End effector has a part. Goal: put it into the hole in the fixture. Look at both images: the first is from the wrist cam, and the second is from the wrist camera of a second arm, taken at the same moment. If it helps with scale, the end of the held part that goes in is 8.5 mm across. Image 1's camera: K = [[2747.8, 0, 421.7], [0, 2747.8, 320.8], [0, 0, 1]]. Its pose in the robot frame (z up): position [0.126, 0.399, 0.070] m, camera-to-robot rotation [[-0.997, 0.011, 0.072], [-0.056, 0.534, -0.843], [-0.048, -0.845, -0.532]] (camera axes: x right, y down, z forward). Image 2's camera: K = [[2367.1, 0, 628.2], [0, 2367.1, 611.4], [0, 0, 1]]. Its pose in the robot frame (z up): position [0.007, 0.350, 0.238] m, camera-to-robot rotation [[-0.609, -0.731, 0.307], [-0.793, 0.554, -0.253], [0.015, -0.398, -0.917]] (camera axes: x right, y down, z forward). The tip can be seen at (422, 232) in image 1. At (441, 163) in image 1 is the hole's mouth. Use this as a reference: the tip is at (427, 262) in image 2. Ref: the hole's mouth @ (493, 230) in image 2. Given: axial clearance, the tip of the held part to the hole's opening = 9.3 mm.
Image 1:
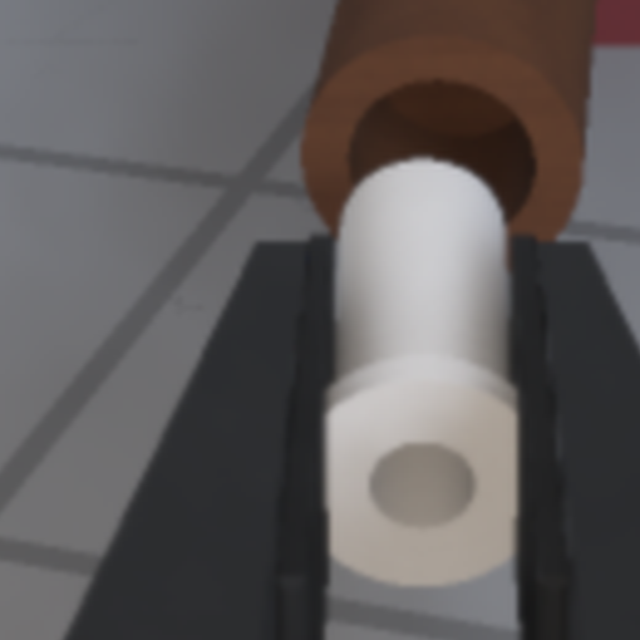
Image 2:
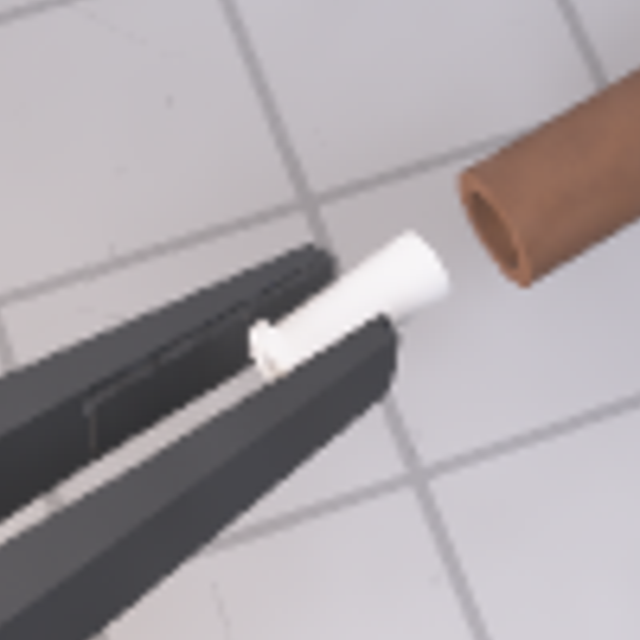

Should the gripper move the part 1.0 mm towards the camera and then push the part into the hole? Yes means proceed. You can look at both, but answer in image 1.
No. That move goes the wrong way. Swing the part's back end 5 degrees left, pivoting on its tip. Shift the part 1.0 mm away from the camera. Then push it straight in.

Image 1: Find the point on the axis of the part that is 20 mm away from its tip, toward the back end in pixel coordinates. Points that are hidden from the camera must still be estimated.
(422, 453)

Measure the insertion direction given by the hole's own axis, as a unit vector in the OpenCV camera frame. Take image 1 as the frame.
[0.09, -0.53, 0.84]

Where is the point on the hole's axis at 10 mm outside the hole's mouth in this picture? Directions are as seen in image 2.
(424, 271)

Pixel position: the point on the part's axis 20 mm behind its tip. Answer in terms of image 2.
(292, 358)

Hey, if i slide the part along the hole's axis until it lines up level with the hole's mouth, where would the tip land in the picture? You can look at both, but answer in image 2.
(492, 223)

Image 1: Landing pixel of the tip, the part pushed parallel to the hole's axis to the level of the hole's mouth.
(437, 146)
